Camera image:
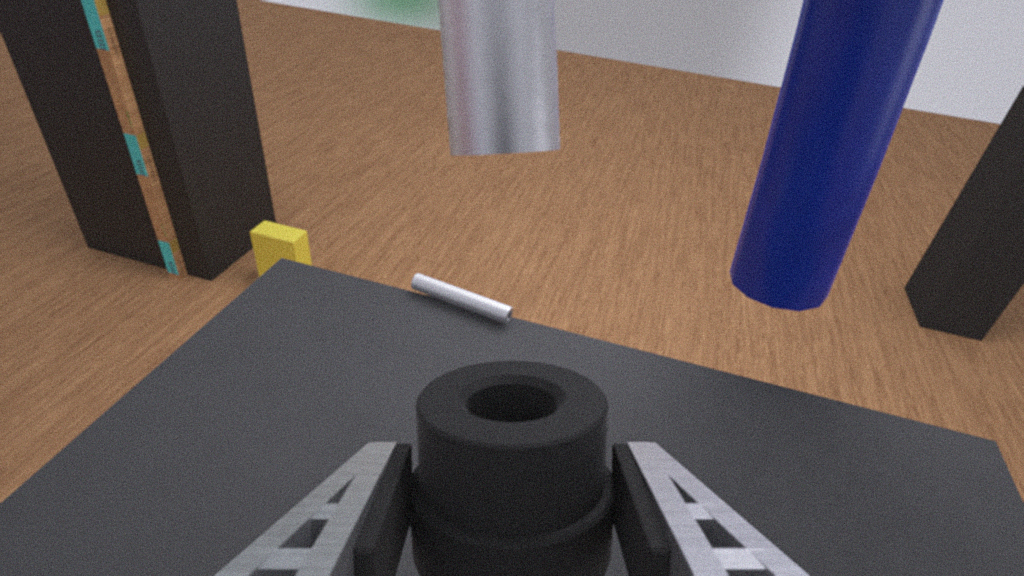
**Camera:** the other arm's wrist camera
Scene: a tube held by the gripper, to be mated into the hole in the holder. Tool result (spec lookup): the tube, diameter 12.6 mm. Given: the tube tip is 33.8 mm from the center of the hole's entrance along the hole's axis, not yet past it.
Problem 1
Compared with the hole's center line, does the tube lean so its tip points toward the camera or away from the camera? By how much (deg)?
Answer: Toward, 2°

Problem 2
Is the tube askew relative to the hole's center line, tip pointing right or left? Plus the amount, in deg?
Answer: Right, 3°

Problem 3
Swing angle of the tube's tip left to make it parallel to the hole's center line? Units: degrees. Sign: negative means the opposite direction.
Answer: 3

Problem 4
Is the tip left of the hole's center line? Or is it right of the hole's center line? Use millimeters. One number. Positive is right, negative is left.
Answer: -0.8

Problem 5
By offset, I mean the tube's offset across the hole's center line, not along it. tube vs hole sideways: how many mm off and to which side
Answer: 0.8 mm, left

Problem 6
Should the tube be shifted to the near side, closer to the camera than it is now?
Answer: No

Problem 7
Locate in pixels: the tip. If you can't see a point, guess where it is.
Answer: [505, 152]

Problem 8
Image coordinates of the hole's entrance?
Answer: [511, 396]

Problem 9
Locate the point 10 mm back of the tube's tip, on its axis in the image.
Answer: [499, 59]

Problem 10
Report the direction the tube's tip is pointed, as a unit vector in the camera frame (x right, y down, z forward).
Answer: [0.06, 0.97, 0.24]

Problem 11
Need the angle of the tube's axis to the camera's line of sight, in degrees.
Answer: 89°

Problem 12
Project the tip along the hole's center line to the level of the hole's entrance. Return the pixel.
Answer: [506, 418]

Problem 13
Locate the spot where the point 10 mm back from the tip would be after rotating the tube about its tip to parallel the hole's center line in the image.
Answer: [504, 59]

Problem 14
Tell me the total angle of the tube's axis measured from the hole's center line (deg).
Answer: 4°
